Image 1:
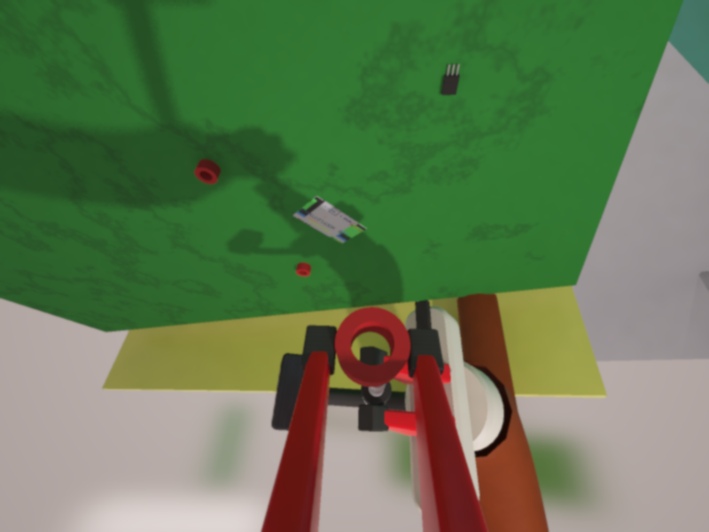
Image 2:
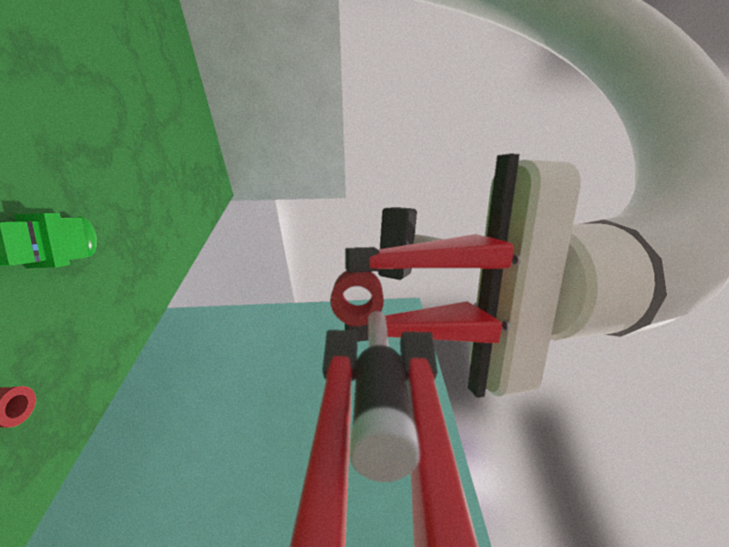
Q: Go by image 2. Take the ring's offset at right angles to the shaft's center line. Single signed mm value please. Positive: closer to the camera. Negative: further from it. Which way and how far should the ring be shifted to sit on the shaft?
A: -2.5
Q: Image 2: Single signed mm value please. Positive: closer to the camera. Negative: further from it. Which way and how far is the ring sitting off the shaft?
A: 2.5
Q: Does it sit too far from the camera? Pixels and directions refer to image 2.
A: No.
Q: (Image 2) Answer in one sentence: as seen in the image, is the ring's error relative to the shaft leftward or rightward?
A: Its error is leftward.
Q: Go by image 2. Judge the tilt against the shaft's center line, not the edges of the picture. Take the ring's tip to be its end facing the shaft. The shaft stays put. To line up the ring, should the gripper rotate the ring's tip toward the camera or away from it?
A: Rotate the tip 3° away from the camera.
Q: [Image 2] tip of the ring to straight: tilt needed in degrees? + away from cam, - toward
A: +3°
